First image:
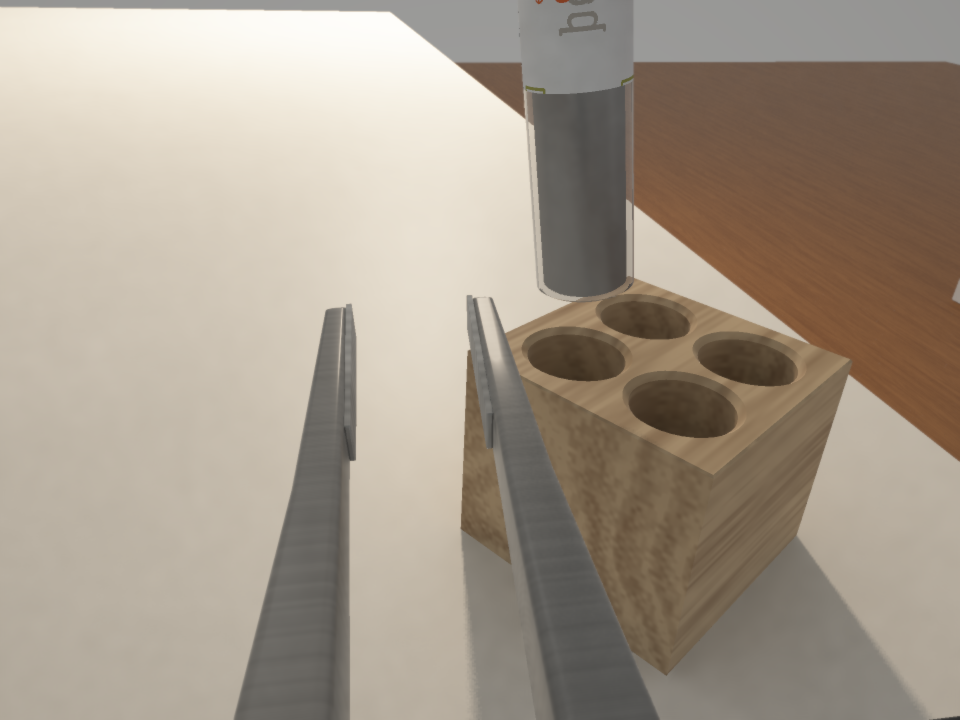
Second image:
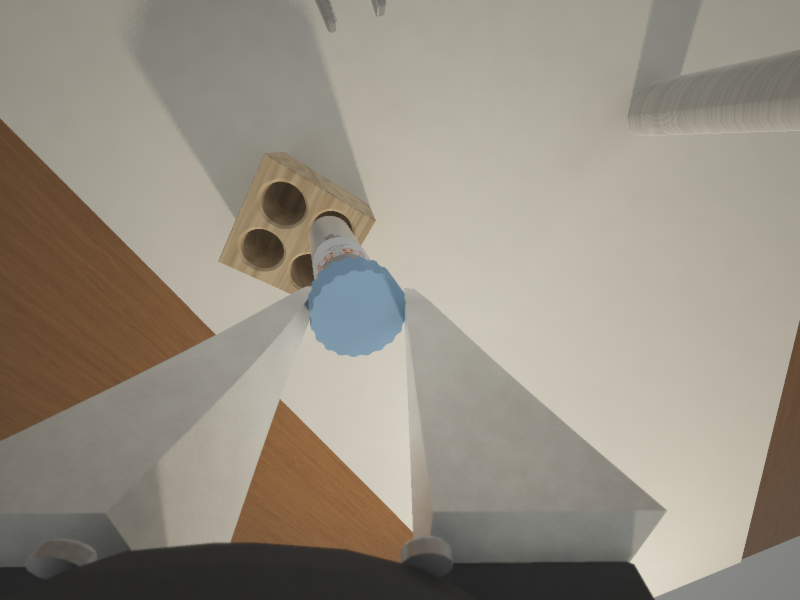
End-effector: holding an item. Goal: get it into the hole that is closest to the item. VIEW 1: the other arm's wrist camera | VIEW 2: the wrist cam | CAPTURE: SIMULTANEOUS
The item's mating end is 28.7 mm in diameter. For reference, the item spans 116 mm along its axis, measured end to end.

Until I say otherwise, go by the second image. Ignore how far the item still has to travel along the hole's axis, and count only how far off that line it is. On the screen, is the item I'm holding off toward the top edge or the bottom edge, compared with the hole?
top

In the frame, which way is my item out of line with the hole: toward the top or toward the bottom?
top

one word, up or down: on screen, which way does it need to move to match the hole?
down

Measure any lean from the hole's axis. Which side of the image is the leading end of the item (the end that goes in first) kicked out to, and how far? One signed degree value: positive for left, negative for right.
8°
